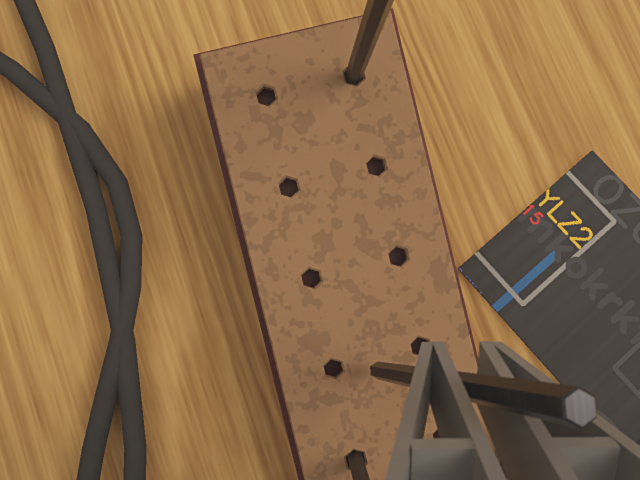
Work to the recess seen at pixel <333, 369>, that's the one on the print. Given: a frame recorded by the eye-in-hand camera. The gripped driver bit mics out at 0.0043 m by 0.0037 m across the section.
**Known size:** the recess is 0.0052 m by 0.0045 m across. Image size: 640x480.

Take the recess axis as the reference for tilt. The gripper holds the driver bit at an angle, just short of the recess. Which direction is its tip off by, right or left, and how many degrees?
Left, 6 degrees

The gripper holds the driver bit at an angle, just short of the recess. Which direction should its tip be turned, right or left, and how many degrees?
Right, 6 degrees

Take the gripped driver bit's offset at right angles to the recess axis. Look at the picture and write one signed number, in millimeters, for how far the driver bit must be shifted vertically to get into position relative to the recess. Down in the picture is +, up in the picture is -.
+1 mm

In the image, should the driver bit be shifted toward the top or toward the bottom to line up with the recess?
Toward the bottom

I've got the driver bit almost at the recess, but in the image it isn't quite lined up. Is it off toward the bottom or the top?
top

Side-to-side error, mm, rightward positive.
10 mm

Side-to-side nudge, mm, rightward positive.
-10 mm

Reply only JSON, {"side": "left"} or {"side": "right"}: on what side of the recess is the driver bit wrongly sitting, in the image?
{"side": "right"}

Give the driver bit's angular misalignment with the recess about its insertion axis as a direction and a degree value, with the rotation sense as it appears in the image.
clockwise 13 deg

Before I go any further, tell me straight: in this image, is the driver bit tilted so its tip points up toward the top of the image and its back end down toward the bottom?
No
